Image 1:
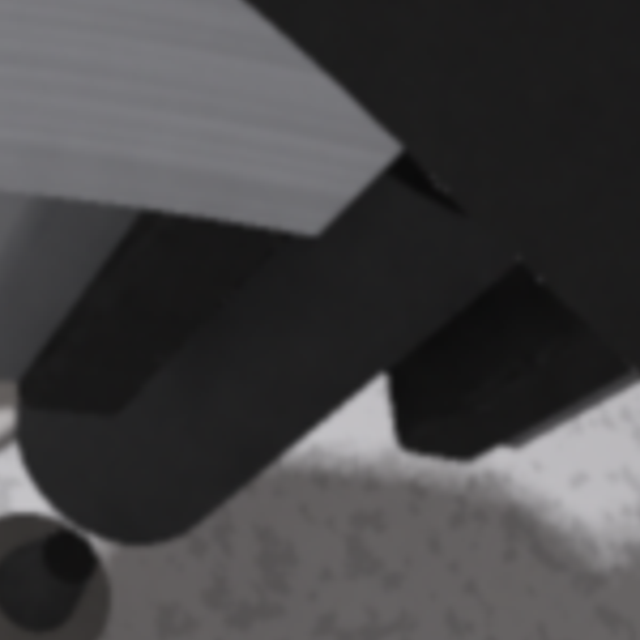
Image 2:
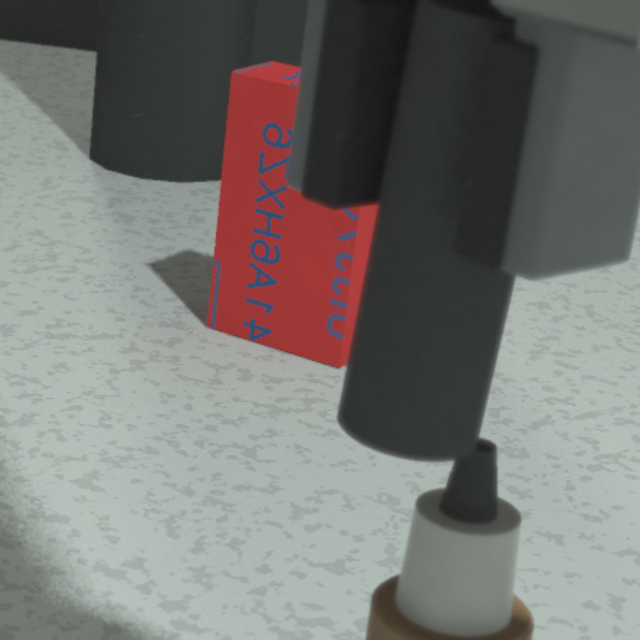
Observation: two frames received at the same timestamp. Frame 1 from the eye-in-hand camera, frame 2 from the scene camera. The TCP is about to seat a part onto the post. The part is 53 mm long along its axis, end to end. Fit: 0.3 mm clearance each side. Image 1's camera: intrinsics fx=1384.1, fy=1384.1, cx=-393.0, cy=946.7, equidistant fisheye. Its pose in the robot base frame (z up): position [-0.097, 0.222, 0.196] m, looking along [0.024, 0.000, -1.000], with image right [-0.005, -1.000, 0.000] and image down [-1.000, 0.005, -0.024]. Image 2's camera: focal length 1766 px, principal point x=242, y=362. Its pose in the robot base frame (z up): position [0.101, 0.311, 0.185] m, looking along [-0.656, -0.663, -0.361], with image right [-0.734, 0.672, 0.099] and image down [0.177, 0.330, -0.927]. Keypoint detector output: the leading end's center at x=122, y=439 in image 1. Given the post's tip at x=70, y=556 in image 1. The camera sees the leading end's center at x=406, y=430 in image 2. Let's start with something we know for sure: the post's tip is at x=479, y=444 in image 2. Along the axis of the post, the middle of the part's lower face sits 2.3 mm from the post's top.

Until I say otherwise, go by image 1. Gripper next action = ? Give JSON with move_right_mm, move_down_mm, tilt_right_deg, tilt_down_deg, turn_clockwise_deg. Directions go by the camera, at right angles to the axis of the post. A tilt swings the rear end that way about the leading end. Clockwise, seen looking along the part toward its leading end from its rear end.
{"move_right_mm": -4.4, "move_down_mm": 9.2, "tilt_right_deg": 3, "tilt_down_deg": -2, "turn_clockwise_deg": 0}
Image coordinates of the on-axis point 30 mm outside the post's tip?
x=231, y=407
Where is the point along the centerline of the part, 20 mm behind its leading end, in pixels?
x=211, y=336
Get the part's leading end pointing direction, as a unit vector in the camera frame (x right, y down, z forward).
[0.05, 0.00, 1.00]
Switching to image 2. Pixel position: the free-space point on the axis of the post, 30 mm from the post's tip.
x=515, y=216
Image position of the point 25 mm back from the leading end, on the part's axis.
x=446, y=241
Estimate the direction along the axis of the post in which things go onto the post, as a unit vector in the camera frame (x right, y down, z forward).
[-0.10, 0.93, 0.36]
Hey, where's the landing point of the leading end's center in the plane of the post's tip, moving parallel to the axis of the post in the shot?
x=404, y=447
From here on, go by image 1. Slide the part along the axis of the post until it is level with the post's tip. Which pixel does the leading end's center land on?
x=112, y=450
